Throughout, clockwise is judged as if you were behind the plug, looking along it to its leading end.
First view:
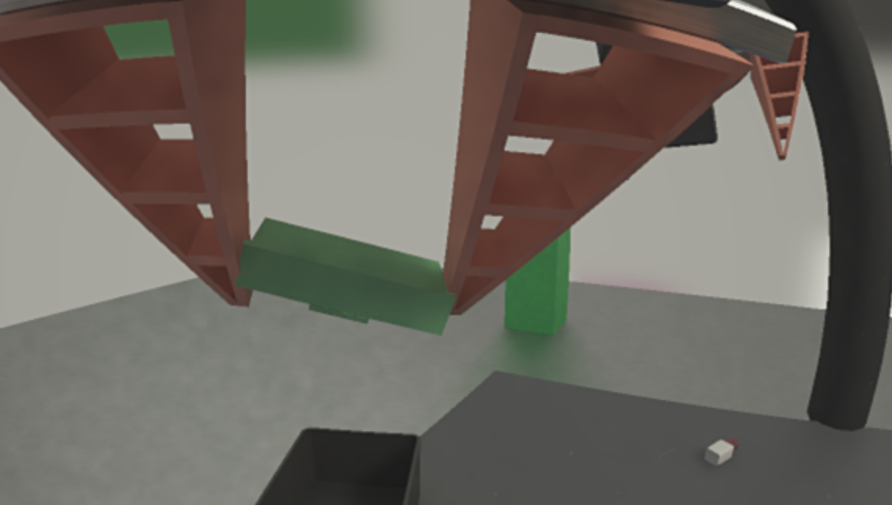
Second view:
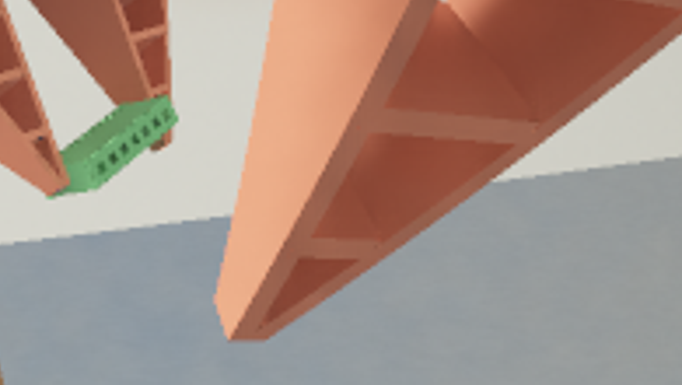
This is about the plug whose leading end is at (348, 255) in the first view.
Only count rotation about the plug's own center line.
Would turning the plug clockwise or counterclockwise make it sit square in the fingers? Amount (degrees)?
counterclockwise, 12.7 degrees
